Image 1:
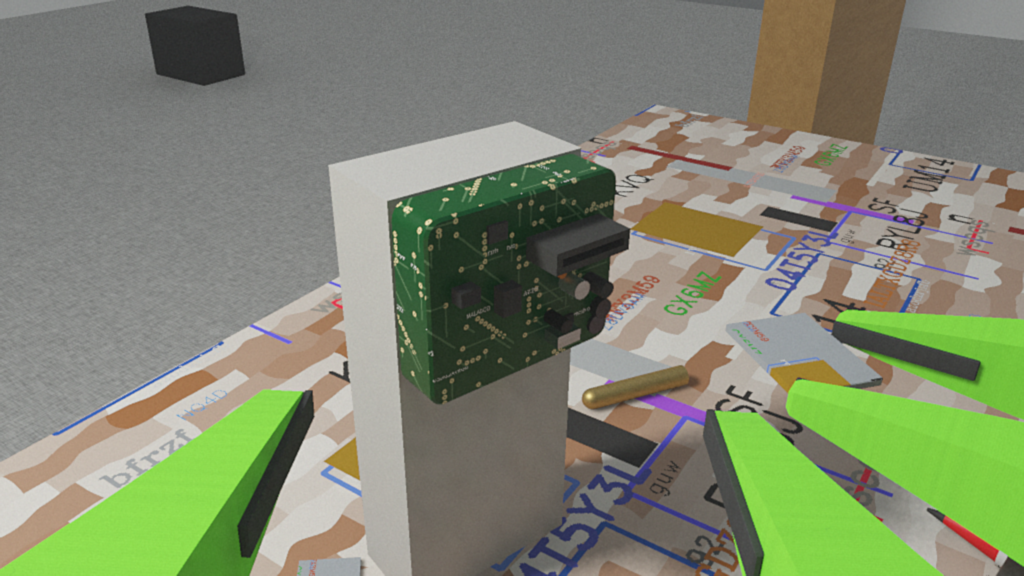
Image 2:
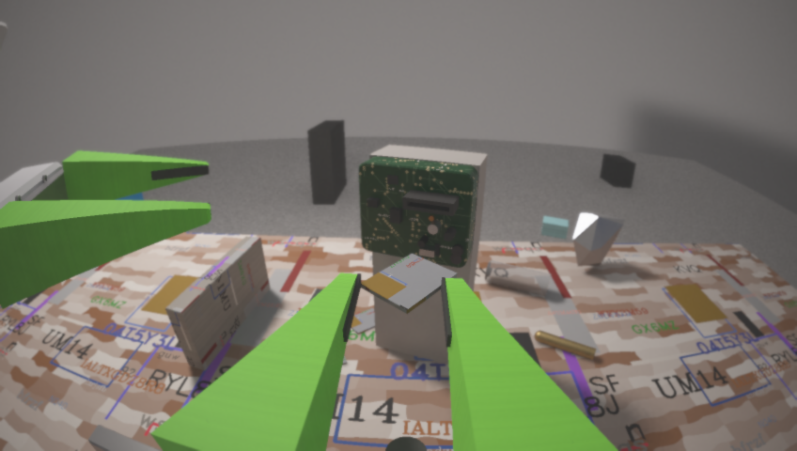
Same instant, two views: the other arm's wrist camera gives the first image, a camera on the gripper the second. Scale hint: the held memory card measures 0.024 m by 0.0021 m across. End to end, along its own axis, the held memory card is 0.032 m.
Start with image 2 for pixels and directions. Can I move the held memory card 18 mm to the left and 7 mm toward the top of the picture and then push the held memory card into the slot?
No. Swing the held memory card's rear end 20 deg to the right, pivoting on its leading end. Then make that move, and push it straight in.
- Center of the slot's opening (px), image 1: (594, 251)
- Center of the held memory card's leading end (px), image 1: (765, 321)
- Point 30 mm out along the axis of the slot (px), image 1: (671, 291)
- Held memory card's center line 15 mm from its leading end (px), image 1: (797, 351)
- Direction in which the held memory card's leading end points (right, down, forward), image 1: [-0.29, -0.47, 0.83]
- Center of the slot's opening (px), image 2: (427, 206)
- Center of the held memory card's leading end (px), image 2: (433, 264)
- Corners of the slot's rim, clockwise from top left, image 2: (406, 201), (449, 207), (449, 211), (406, 205)
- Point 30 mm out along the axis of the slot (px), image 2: (409, 227)
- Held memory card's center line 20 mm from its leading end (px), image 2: (403, 284)
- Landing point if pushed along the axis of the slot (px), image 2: (458, 222)
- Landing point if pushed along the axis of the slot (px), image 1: (635, 256)
